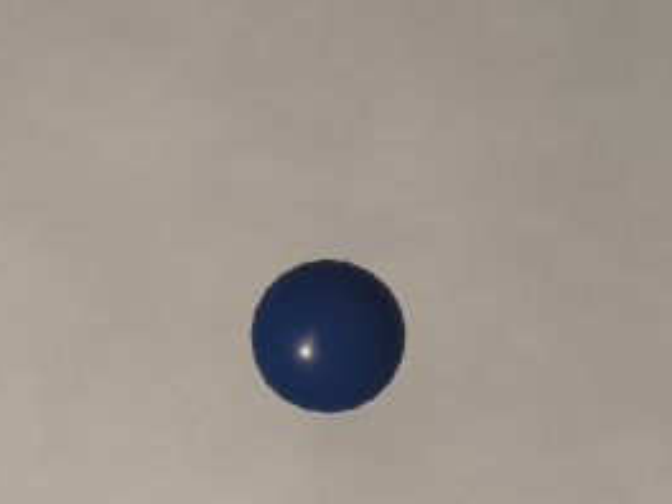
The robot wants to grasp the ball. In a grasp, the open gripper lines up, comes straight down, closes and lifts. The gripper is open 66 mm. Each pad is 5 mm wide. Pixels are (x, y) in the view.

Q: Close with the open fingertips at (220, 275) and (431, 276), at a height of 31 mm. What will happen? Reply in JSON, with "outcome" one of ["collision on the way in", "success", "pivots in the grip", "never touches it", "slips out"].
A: {"outcome": "slips out"}
